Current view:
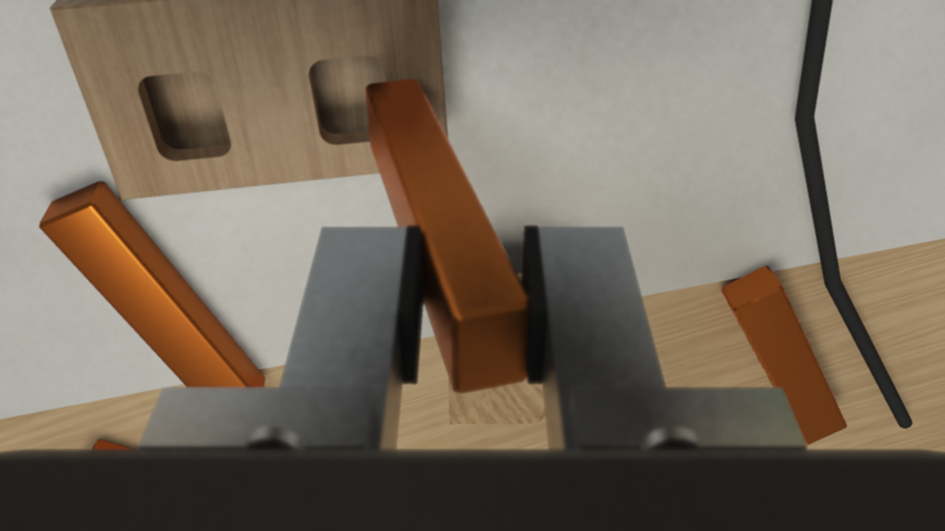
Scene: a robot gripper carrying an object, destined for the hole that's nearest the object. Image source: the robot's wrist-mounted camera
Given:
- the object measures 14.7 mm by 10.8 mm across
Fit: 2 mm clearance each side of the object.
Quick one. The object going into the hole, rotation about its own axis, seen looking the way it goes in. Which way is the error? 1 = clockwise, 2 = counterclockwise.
1

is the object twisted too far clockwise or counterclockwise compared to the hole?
clockwise

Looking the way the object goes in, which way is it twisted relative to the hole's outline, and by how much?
Clockwise, 3°

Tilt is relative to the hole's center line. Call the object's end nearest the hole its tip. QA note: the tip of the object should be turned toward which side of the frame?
Right

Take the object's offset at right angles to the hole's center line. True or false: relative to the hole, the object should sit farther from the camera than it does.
False

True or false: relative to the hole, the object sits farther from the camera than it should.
True

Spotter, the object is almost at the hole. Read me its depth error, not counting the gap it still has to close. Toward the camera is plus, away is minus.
-2 mm

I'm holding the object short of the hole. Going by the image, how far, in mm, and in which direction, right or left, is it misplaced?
8 mm, right
